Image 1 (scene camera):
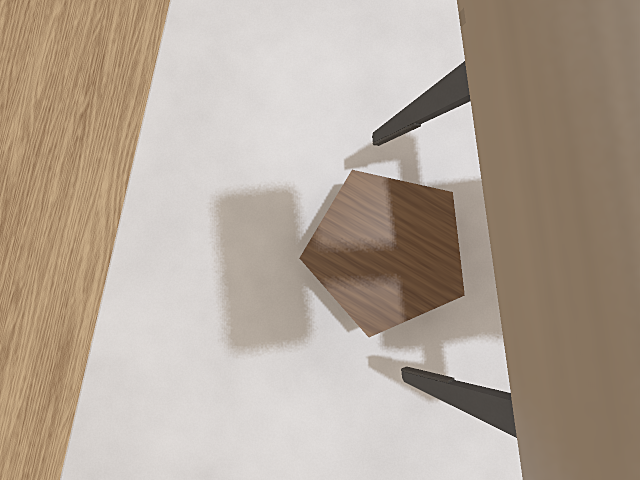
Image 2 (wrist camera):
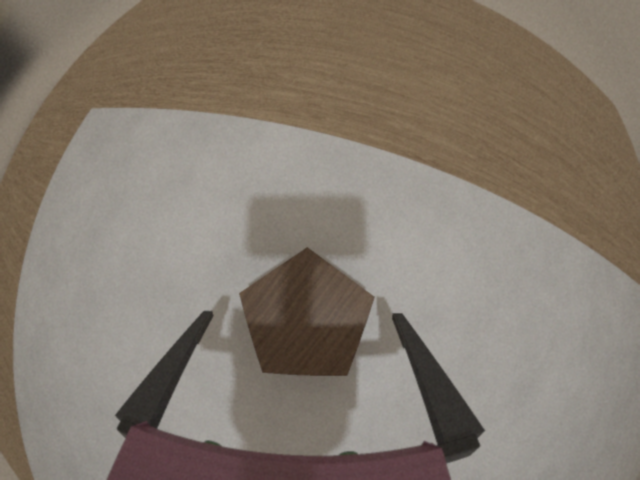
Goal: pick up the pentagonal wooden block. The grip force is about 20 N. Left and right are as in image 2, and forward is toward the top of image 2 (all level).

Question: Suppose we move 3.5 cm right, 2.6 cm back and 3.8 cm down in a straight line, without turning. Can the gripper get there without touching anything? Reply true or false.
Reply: false
